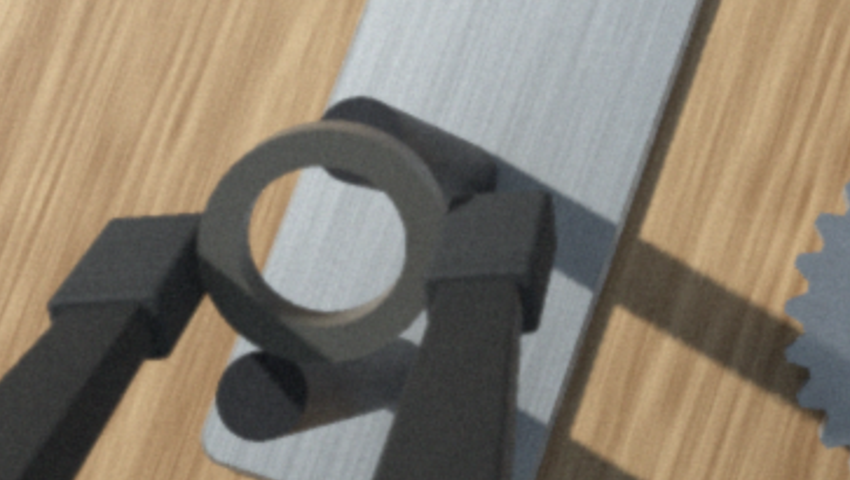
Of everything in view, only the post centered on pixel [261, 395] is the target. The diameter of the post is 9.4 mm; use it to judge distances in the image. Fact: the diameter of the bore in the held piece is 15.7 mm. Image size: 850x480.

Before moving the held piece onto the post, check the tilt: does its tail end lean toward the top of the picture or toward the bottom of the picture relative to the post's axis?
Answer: Down
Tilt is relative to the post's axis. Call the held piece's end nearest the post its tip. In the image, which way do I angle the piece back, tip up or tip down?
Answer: Tip down
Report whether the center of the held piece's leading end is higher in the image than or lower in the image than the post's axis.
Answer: Higher
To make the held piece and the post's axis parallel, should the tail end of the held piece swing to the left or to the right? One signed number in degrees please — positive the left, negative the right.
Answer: 6
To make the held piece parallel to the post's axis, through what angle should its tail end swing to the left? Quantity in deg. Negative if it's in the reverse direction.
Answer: 6
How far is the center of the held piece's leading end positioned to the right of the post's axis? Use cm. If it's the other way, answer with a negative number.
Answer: 0.86
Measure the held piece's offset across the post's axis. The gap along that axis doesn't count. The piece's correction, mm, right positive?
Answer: -8.6 mm
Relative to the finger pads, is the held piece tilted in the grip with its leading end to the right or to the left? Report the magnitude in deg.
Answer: 5° left
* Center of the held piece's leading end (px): [331, 233]
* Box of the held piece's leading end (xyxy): [211, 120, 448, 346]
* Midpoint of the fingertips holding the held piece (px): [335, 234]
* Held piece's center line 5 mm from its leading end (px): [323, 244]
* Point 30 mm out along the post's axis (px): [162, 414]
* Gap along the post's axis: 0.96 cm
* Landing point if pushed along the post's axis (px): [354, 236]
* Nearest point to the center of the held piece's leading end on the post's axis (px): [233, 401]
